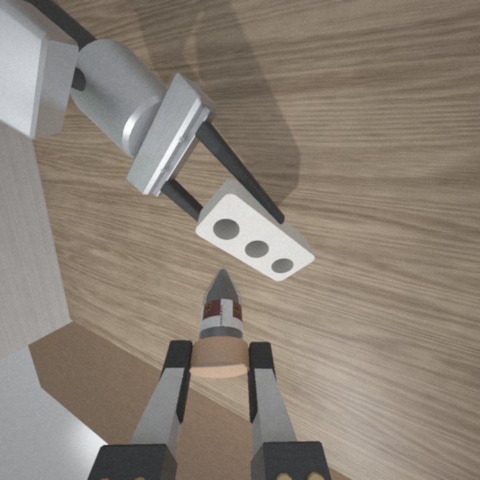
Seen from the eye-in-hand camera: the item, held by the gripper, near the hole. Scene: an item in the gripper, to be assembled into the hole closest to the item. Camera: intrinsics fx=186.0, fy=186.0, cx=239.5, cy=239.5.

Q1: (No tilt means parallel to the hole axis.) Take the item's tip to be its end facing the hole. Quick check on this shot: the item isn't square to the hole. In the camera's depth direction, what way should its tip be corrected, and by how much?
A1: Away from the camera, 2°
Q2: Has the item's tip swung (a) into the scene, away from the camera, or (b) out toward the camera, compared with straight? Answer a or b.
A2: b
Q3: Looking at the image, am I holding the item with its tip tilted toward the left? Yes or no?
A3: Yes
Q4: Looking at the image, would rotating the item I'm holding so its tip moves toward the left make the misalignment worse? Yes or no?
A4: Yes
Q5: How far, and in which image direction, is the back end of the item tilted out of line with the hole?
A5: 2° to the right
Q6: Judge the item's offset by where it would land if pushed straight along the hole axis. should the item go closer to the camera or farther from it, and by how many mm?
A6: farther from the camera, 5.9 mm
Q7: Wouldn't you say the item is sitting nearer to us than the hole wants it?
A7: Yes
